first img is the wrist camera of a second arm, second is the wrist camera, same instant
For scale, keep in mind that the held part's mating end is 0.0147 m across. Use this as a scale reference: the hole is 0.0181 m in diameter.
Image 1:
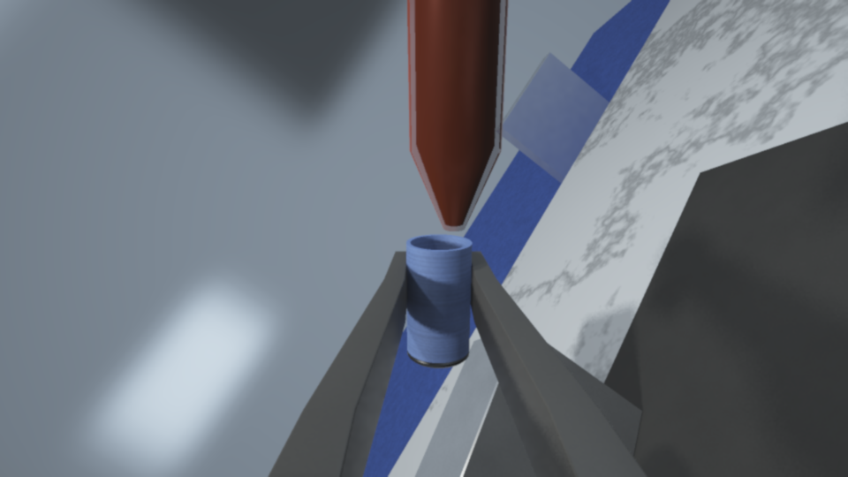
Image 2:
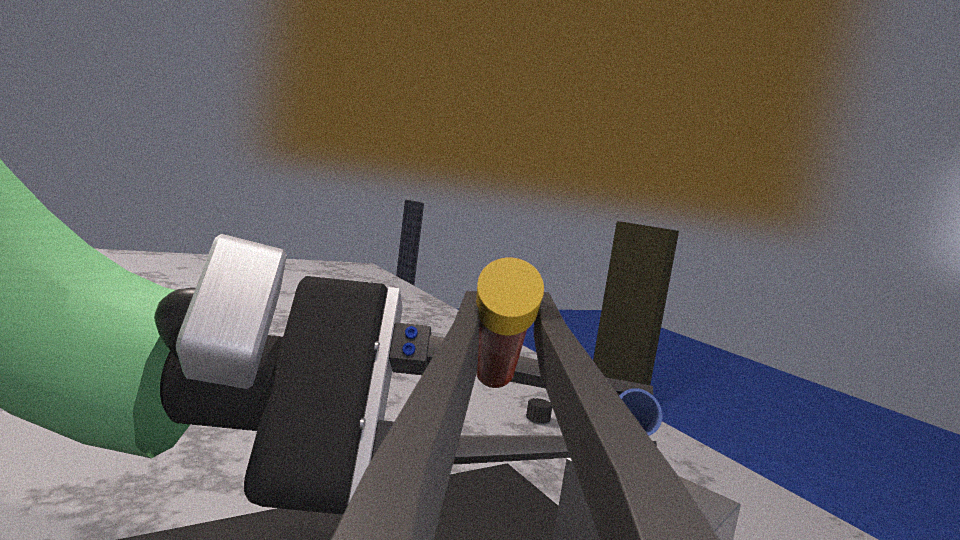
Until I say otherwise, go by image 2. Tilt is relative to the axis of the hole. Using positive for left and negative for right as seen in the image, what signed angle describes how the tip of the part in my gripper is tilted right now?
-5°
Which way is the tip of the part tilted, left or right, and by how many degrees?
Right, 5 degrees
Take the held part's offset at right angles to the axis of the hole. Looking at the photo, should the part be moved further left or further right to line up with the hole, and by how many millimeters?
Further right, 67.1 mm
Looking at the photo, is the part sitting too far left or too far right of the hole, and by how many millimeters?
Too far left, 67.1 mm
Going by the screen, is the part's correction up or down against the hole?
The correction is down on the screen.
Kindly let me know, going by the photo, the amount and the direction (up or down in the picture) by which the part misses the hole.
Up, 5.4 mm
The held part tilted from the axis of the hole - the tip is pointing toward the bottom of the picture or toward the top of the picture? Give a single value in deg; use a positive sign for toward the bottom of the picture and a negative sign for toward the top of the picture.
1
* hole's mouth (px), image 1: [439, 242]
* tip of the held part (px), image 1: [453, 228]
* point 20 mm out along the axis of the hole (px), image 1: [439, 178]
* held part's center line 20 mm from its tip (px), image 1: [455, 106]
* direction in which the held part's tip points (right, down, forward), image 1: [0.01, 0.94, 0.33]
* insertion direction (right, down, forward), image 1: [0.00, 0.97, 0.25]
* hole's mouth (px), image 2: [639, 411]
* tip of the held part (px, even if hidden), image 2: [492, 379]
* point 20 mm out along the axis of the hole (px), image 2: [658, 399]
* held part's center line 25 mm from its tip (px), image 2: [497, 357]
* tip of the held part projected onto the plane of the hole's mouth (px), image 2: [485, 394]
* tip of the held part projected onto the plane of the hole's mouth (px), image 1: [452, 337]
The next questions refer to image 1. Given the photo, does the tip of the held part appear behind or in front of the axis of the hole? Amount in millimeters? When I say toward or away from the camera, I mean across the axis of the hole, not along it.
67.2 mm in front
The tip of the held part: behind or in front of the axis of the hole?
in front
